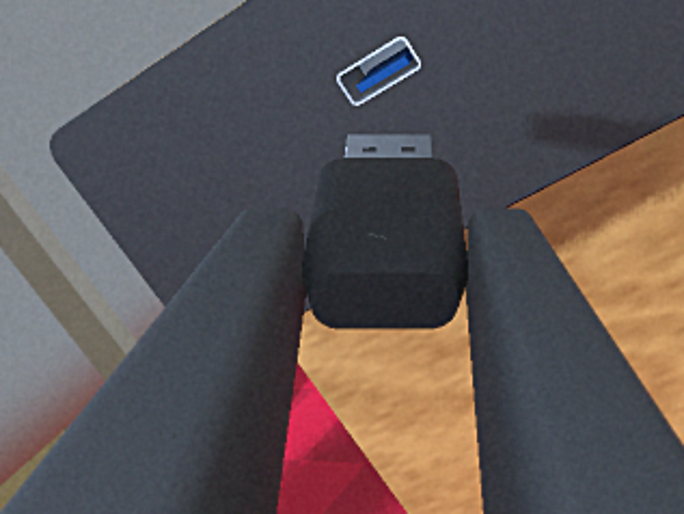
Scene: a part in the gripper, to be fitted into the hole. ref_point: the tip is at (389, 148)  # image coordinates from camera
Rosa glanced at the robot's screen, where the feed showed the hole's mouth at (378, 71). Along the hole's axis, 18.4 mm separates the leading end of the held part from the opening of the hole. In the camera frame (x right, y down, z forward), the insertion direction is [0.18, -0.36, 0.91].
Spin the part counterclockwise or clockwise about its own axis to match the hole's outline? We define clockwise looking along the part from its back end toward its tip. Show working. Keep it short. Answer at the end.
Across its tip, its midline runs from (347, 148) to (431, 148)
Matched to the hole, that would run from (355, 169) to (424, 127)
So it's rolled about 34° clockwise
=> counterclockwise
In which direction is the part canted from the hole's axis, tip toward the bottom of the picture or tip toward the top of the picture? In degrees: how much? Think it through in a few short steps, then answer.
Tip at (389, 148)
30 mm back along its center line: (385, 252)
If it were straight, that would be at (338, 234)
The difference has a component of 16.1 px toward the bottom of the picture
At about 7.88 px/mm, that's 16.1 / 7.88 = 2.0 mm
Its back end leans asin(2.0 / 30) = 4° that way, so its tip points toward the top of the picture
=> 4 degrees up
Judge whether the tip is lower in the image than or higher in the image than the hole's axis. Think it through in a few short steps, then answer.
Tip at (389, 148), hole at (378, 71)
Gap along the axis ≈ 18.4 mm
Pushed straight in, it lands at (411, 111)
Its miss has a component of 37.8 px toward the bottom of the picture
Scale that way ≈ 6.02 px/mm
Offset = 37.8 / 6.02 = 6.3 mm
=> lower
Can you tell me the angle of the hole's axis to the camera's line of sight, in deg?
19
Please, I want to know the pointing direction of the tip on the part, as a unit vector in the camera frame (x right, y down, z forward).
[0.00, -0.43, 0.90]
